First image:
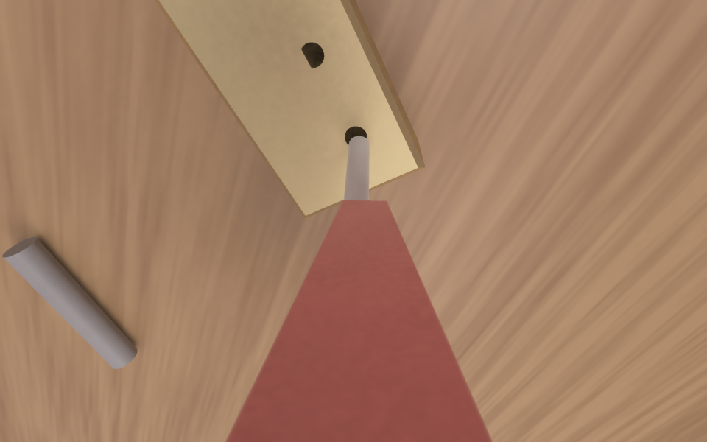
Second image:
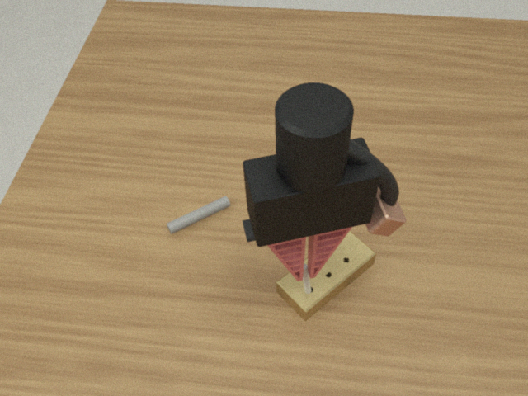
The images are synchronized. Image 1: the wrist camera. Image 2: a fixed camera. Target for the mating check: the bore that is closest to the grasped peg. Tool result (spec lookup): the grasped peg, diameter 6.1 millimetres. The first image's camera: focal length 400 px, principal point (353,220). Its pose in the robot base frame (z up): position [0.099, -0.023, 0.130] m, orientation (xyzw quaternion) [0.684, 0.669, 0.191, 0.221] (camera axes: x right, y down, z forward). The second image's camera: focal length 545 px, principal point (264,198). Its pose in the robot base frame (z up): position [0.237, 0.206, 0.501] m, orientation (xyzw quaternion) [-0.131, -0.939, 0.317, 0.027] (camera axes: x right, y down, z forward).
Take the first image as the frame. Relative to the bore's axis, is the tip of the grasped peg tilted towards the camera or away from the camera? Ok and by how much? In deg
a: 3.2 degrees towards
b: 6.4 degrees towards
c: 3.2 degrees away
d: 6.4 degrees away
b
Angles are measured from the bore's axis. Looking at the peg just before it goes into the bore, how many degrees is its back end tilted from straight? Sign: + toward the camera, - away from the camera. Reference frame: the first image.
-6.4°
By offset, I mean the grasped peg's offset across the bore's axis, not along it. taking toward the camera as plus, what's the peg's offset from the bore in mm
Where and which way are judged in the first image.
-2.2 mm
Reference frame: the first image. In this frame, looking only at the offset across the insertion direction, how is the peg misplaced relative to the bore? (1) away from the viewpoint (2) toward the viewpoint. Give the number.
1
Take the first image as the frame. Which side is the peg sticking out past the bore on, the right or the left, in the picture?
right
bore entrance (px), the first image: (355,137)
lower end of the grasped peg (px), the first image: (359,145)
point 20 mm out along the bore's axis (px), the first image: (353,167)
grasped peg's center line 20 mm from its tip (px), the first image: (357,184)
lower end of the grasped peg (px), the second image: (308,290)
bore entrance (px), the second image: (310,289)
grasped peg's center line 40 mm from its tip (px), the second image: (304,271)
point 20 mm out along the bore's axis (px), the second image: (310,279)
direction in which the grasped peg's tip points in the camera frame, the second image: [0.14, 0.58, 0.80]
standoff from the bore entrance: 0.5 mm
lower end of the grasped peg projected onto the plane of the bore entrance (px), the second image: (308,291)
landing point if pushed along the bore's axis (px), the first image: (359,144)
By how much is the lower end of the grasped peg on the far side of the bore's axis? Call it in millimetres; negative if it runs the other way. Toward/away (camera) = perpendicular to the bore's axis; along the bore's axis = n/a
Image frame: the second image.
-1.7
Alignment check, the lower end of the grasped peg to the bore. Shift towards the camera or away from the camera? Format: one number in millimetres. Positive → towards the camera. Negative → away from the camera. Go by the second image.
-1.7
